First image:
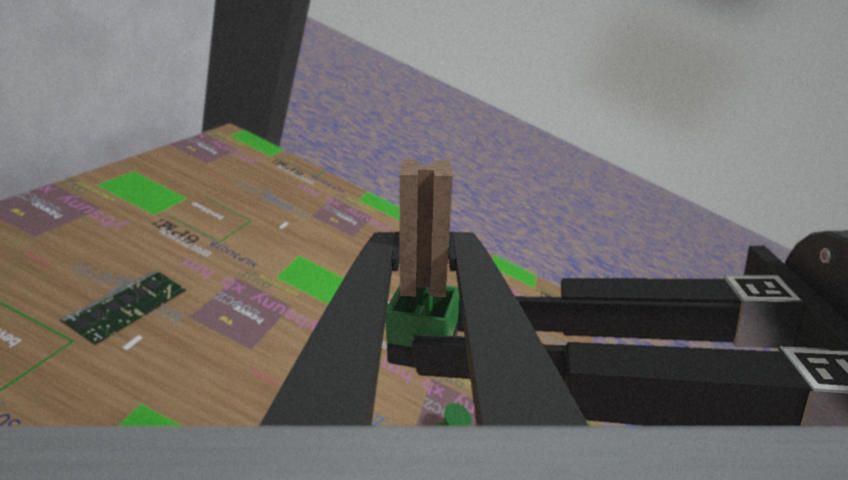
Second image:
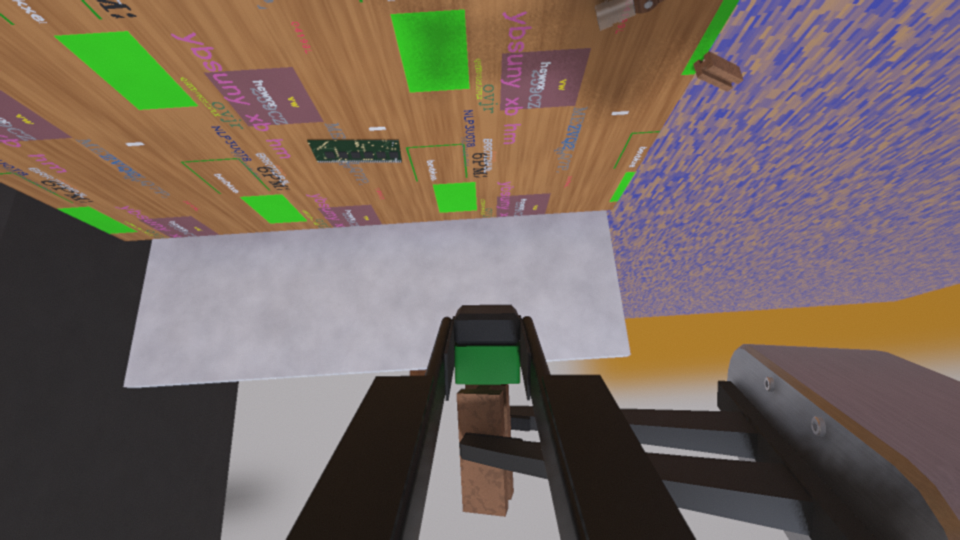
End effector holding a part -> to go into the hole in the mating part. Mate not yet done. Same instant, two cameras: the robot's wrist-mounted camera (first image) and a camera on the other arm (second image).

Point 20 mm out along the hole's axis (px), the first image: [423, 248]
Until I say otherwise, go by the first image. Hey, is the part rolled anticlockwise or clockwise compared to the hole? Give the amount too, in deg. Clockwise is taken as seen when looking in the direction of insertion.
Anticlockwise, 14°
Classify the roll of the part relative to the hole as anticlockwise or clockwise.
Anticlockwise
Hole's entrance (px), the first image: [423, 298]
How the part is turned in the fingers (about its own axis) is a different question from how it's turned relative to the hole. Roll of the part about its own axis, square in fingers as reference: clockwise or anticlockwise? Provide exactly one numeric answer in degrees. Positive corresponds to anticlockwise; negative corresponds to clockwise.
0
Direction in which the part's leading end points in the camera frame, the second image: [-0.05, -1.00, -0.04]
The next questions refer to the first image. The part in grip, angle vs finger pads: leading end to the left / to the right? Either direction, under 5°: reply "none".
none
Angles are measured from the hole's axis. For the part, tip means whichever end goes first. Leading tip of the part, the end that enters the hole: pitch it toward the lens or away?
Toward the lens
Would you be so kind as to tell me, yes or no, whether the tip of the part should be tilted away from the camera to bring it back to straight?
No
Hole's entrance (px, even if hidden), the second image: [487, 373]
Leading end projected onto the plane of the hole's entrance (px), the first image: [422, 296]
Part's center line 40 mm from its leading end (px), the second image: [488, 493]
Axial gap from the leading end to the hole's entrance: 5 mm
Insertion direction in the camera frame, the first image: [0.00, 0.91, 0.42]
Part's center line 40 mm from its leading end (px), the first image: [425, 177]
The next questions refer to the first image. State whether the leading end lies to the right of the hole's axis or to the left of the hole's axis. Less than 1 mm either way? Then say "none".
none
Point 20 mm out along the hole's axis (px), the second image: [488, 426]
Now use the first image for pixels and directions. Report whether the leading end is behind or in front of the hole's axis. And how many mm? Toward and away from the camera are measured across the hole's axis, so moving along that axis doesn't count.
Behind, 2 mm
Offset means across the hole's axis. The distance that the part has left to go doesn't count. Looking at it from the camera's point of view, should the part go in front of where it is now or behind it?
front
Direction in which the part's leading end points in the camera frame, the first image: [-0.02, 0.89, 0.46]
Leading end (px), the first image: [422, 283]
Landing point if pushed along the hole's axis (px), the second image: [483, 373]
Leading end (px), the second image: [483, 387]
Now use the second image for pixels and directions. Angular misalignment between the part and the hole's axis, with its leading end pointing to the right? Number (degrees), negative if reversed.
-2
